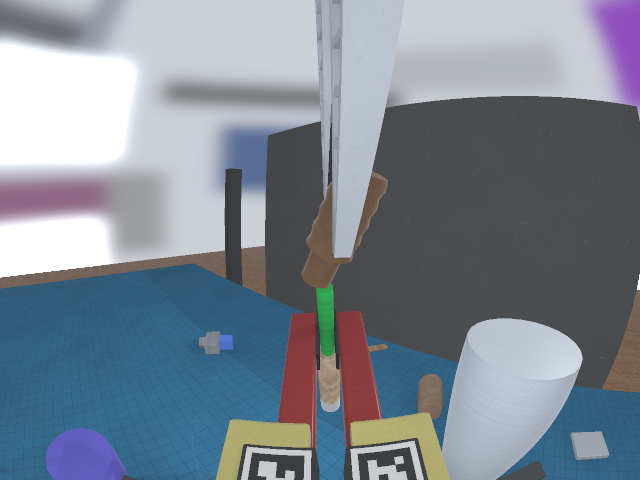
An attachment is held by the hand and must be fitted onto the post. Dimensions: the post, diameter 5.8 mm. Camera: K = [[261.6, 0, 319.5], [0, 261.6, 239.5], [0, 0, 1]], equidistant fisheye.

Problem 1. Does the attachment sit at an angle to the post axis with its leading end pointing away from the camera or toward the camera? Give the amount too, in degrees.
2° toward
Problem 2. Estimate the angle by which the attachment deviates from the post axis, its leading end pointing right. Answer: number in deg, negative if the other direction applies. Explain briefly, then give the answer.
Leading end at (315, 279)
10 mm back along its center line: (327, 254)
If it were straight, that would be at (313, 253)
The difference has a component of 13.4 px right
At about 3.27 px/mm, that's 13.4 / 3.27 = 4.1 mm
Its tail end leans asin(4.1 / 10) = 24° that way, so its leading end points left
Answer: -24
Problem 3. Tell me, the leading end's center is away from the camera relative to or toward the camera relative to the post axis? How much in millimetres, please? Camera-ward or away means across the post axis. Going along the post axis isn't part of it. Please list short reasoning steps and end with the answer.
Leading end at (315, 279), post at (324, 287)
Gap along the axis ≈ 4.8 mm
Pushed straight on, it lands at (316, 290)
Its miss has a component of 2.7 px toward the camera
Scale that way ≈ 1.86 px/mm
Offset = 2.7 / 1.86 = 1.5 mm
Answer: 1.5 mm toward
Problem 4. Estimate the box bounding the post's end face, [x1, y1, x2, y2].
[316, 281, 333, 292]
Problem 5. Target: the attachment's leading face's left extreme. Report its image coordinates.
(301, 274)
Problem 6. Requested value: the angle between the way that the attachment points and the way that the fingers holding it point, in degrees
19
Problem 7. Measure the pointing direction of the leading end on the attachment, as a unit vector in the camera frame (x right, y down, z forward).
[-0.36, 0.84, 0.41]
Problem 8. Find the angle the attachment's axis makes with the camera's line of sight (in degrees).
58
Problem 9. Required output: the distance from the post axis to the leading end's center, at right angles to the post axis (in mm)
3.2
